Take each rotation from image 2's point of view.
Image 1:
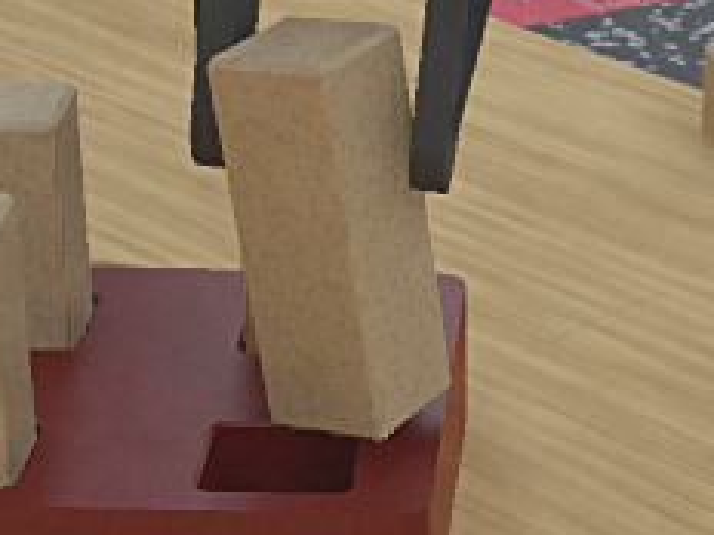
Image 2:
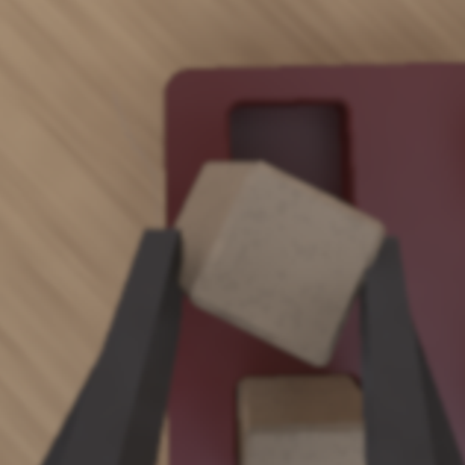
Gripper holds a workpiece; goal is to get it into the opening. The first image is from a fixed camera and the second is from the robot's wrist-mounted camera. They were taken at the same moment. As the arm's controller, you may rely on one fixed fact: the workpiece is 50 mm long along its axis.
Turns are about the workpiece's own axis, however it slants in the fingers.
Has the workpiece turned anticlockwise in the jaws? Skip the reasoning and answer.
No
